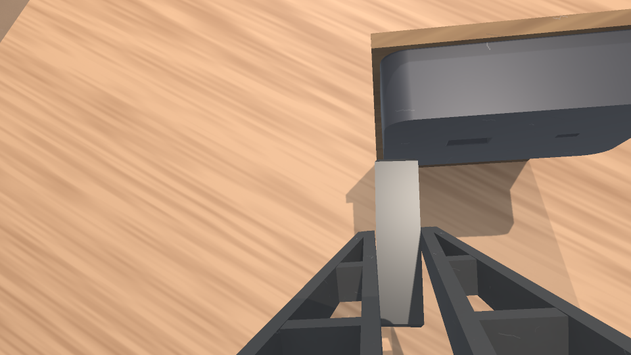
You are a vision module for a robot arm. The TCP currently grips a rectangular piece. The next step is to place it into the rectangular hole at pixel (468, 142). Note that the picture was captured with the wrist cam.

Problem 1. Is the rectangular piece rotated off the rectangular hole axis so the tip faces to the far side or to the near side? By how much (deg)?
Near side, 0.4 deg
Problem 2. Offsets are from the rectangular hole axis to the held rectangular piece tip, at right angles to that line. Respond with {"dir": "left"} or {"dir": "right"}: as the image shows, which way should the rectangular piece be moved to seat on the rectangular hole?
{"dir": "right"}
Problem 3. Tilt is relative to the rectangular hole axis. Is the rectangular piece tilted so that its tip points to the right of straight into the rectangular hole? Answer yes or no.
yes
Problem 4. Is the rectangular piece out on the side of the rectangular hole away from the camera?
No
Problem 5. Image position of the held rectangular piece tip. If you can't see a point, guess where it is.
[395, 160]
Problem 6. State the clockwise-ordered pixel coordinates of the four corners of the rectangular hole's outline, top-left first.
[448, 140], [491, 137], [487, 143], [446, 146]
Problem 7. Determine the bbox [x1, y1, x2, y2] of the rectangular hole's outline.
[446, 137, 491, 146]
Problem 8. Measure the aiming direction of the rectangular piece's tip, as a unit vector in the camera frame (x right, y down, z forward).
[0.01, -0.98, 0.20]
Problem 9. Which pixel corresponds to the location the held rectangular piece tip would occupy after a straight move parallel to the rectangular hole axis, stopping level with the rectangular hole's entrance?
[393, 129]
